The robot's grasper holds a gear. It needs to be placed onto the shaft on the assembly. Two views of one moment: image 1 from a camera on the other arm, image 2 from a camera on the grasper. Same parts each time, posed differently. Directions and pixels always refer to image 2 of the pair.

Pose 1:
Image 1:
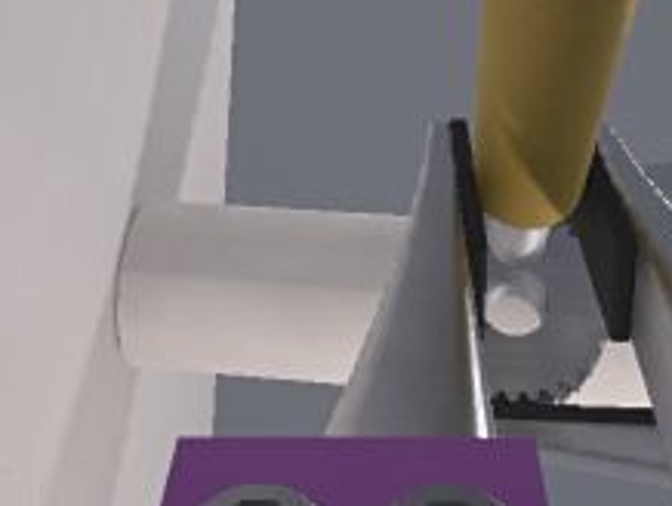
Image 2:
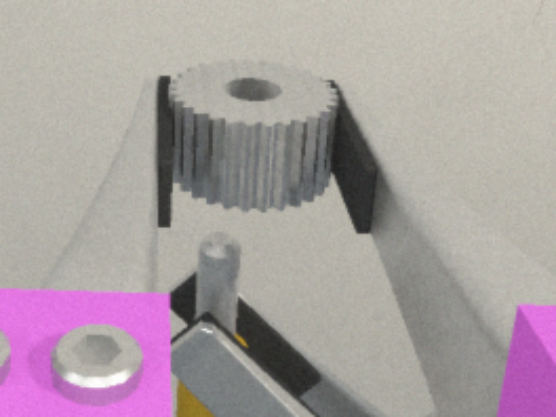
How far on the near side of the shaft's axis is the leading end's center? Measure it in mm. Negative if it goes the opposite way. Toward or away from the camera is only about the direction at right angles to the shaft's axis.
0
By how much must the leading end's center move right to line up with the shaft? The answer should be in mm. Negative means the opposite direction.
-3
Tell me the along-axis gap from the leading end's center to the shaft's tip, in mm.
11

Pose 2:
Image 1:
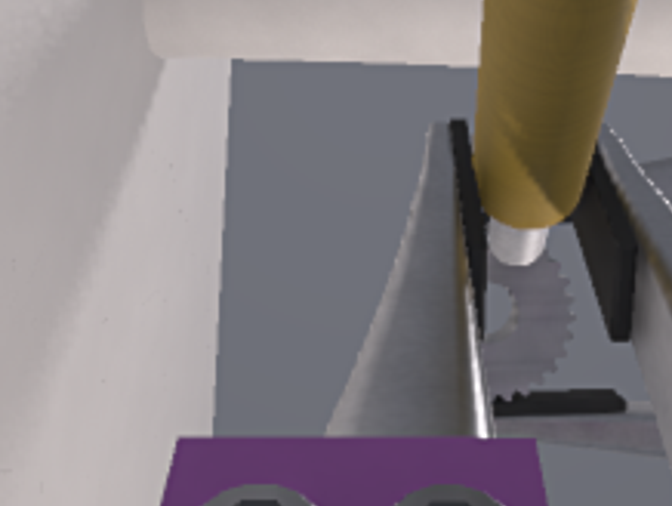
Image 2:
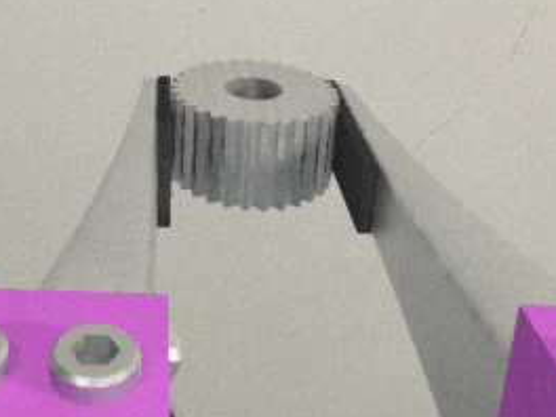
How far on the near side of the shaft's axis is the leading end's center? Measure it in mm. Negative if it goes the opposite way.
-2
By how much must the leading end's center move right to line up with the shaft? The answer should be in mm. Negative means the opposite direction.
1
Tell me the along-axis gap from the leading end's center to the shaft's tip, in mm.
29
